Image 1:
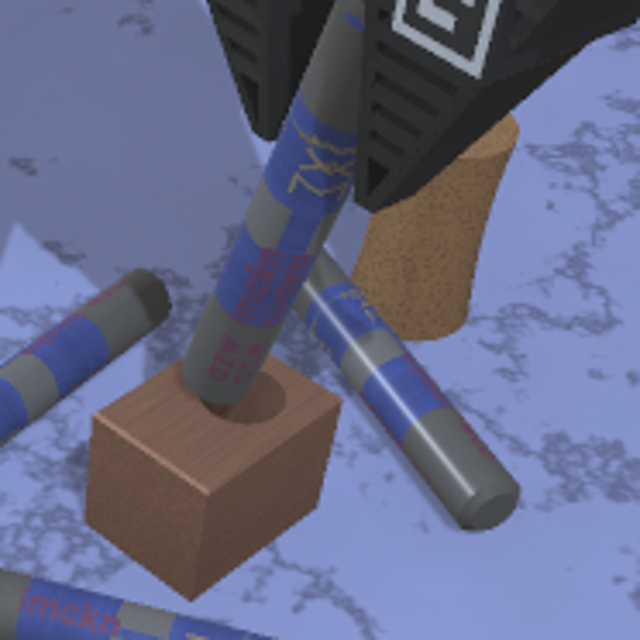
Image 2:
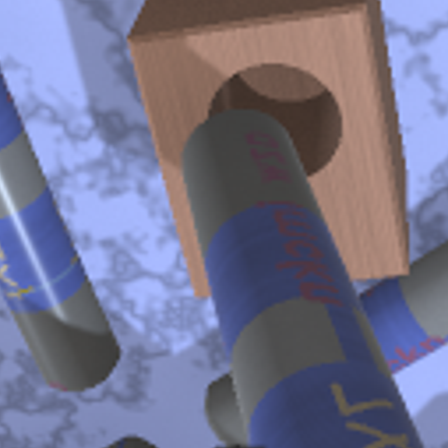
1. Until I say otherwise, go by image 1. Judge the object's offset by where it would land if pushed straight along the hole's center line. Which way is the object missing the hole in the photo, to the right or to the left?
It's missing it to the left.
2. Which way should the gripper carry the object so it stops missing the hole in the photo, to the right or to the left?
It should carry it to the right.
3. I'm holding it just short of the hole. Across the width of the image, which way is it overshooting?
To the left.
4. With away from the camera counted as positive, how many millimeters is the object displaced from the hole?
1.2 mm
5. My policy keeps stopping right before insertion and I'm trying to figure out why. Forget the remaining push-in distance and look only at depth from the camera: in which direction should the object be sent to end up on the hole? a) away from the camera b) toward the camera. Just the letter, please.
b
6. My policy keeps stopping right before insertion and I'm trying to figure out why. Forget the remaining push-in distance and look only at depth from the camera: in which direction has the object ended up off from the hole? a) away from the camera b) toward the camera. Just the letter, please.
a
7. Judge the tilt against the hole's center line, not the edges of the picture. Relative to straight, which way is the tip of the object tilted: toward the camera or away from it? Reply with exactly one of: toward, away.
away
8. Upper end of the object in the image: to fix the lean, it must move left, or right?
left
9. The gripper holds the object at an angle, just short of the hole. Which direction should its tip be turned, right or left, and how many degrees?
Right, 11 degrees
